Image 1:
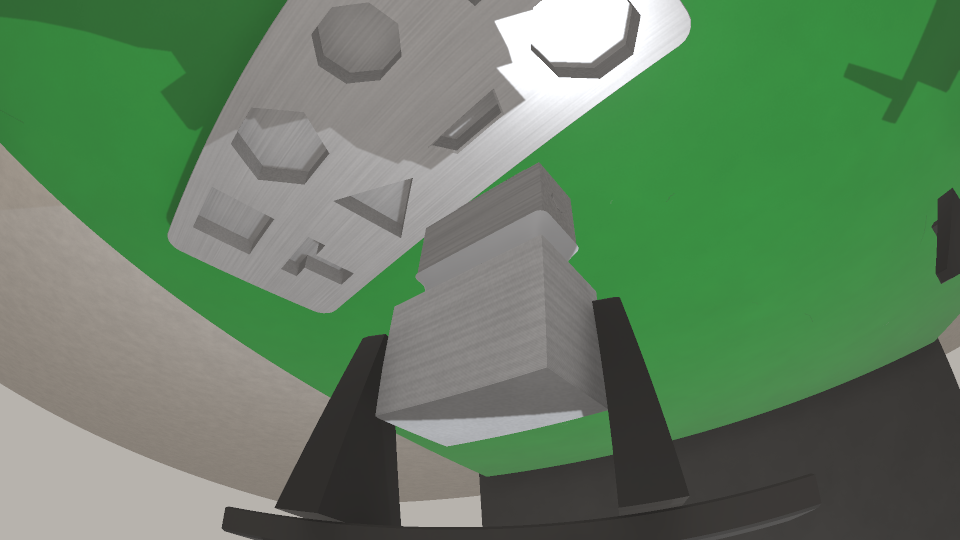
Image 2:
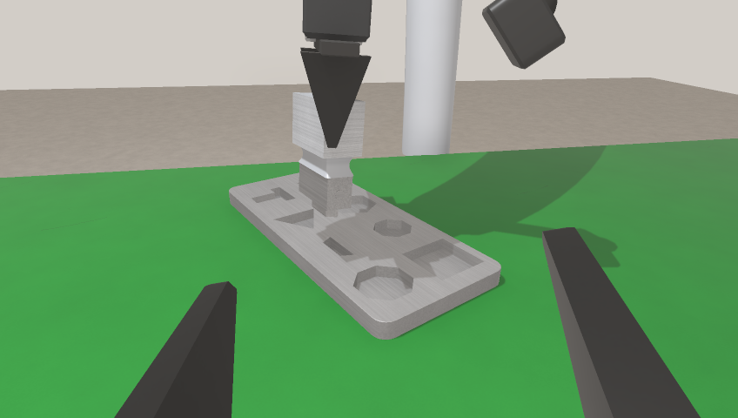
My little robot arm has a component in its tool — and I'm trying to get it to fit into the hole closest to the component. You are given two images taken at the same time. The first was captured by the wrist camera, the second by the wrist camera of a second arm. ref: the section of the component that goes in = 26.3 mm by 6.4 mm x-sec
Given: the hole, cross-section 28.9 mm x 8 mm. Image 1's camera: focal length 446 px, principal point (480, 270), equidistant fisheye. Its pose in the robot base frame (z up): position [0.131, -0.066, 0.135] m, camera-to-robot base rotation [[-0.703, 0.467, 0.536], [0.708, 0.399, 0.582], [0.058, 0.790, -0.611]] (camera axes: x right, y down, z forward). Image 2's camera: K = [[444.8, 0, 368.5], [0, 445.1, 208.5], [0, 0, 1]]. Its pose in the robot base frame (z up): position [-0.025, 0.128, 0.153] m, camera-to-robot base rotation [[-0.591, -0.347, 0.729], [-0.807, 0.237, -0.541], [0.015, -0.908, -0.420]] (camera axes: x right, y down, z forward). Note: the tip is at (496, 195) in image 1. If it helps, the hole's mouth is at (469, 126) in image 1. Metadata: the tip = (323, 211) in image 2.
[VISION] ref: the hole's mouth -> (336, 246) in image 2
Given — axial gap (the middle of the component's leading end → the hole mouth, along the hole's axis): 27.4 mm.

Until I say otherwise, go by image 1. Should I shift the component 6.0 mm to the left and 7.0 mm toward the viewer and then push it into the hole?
No. Tilt the component's tail end 6° to the right and 3° away from the viewer, pivoting on its tip. Roll it 6° anticlockwise, as seen from its tail end. Then make that move, and push it straight in.
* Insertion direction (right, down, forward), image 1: [-0.06, -0.79, 0.61]
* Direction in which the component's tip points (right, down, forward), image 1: [0.05, -0.77, 0.64]
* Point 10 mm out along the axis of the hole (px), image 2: (336, 232)
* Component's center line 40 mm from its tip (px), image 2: (325, 145)
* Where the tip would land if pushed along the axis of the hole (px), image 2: (324, 250)
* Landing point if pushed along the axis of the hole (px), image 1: (489, 141)
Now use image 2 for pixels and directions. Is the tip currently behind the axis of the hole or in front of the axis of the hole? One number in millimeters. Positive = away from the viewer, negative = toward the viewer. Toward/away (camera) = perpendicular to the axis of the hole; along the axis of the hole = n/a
-4.8
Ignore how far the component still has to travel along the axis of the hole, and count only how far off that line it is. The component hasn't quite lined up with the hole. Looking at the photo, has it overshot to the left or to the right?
It has overshot to the left.
